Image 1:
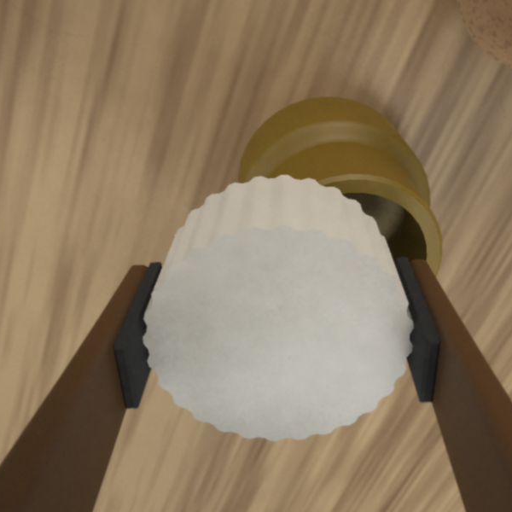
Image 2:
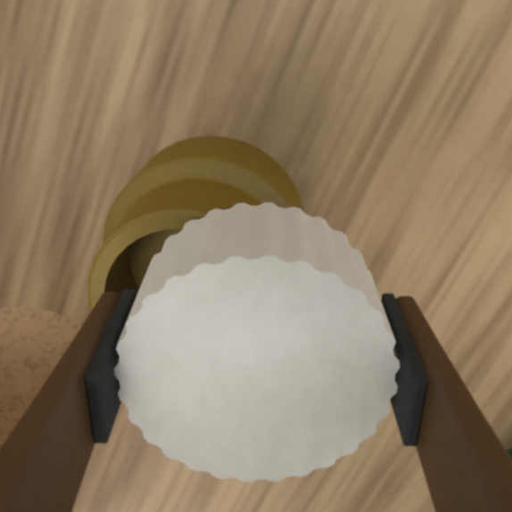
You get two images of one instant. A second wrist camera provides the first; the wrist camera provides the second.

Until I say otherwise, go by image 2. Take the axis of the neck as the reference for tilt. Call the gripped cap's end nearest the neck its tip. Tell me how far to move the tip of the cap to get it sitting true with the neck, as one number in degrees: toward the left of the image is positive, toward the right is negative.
-3.5°
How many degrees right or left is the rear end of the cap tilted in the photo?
3.5° right.
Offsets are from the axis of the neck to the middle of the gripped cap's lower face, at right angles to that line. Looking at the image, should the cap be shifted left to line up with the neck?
Yes
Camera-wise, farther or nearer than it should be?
Nearer
